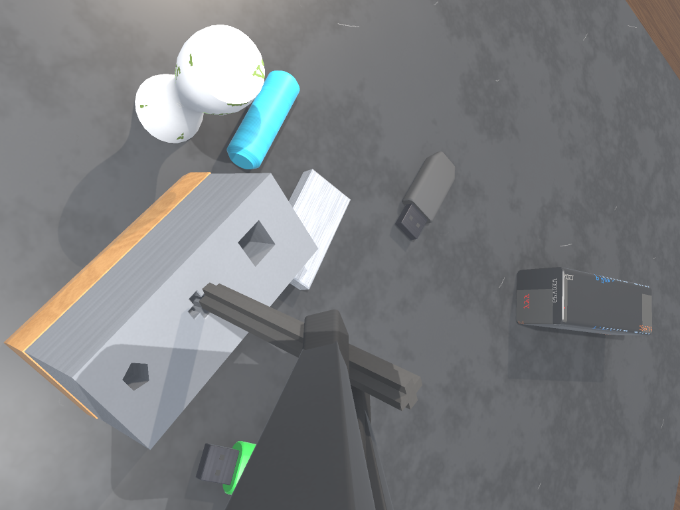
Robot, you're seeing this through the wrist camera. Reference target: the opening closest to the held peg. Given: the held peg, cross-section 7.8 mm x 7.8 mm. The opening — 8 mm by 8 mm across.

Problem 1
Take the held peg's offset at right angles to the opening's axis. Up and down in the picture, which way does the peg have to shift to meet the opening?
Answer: Down

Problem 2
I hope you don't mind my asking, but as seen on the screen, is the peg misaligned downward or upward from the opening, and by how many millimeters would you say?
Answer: Upward, 3.1 mm

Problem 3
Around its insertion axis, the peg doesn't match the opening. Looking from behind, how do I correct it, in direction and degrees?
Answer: Counter-clockwise by 6°

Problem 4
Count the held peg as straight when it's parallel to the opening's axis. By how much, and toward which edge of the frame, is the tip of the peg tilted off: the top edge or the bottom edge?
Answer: 9° toward the top edge

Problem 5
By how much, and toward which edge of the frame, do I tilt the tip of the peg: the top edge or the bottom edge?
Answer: 9° toward the bottom edge

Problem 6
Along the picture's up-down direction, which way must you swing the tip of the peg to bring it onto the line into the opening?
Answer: Downward

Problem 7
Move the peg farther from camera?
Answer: Yes

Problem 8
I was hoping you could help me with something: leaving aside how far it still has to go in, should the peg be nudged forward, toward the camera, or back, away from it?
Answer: back

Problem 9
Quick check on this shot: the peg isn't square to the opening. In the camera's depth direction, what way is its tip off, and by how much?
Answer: Toward the camera, 8°
